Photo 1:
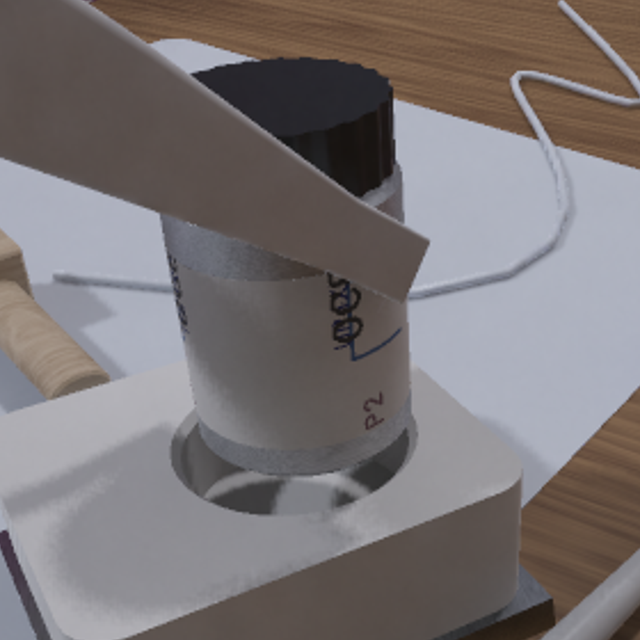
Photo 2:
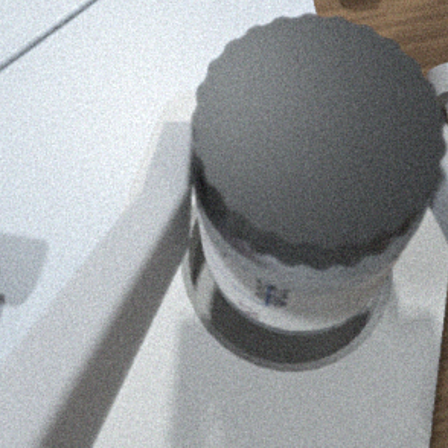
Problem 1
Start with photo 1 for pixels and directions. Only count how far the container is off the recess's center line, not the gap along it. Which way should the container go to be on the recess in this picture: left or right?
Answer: left
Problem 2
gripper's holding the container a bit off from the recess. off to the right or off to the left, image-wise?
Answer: to the right
